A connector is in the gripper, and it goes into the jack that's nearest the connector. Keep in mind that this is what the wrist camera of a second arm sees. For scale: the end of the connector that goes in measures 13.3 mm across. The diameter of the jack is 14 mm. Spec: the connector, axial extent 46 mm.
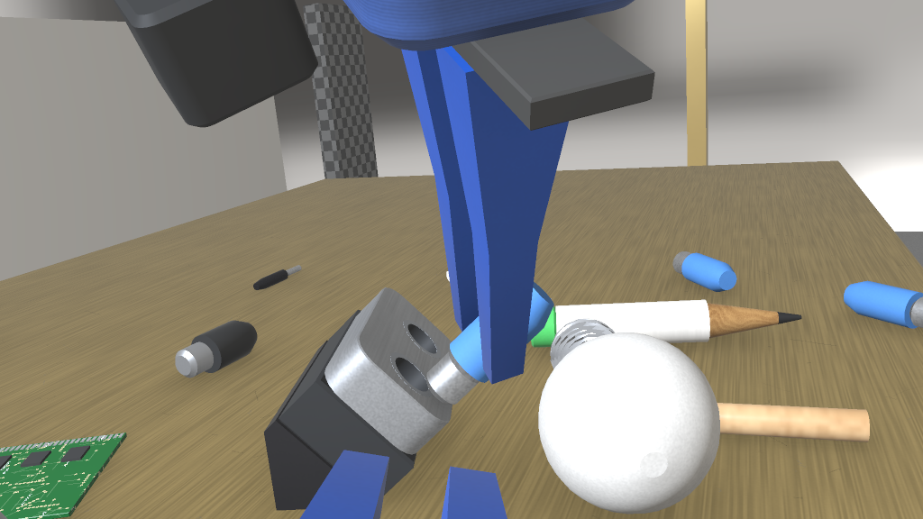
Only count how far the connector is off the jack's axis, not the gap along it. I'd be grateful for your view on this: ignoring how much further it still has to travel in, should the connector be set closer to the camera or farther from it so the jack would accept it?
closer
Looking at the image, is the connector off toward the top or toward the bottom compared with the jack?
It's off toward the bottom of the image.
